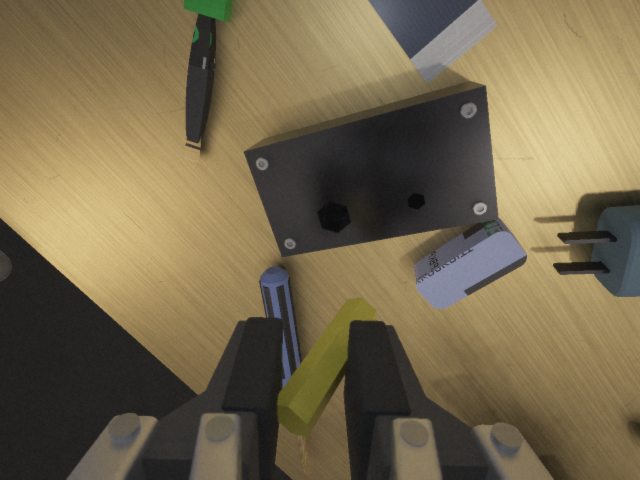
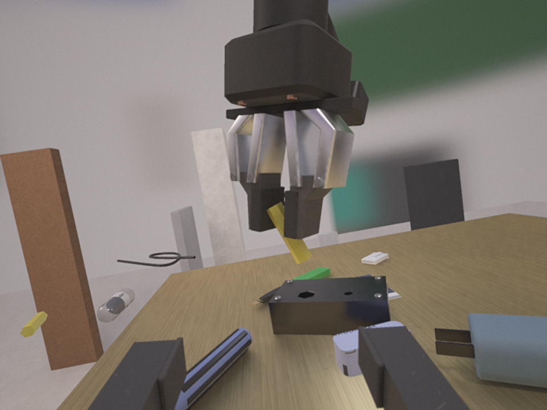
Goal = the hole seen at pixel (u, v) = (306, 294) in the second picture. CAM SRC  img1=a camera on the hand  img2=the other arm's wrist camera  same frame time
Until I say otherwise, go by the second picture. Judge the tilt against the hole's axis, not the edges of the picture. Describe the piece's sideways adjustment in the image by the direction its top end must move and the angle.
Right, 21°
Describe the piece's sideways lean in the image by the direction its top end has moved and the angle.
Left, 21°
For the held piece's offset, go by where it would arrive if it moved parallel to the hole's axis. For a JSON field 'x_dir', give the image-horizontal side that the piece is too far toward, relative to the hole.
right
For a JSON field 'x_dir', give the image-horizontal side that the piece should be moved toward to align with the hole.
left
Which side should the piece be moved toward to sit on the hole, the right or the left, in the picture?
left
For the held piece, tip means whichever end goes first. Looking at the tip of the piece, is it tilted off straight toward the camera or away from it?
Toward
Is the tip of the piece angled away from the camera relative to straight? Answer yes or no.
no
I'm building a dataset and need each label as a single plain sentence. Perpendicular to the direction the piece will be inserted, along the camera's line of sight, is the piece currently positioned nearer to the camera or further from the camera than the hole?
It is positioned nearer to the camera.
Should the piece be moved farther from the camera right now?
Yes
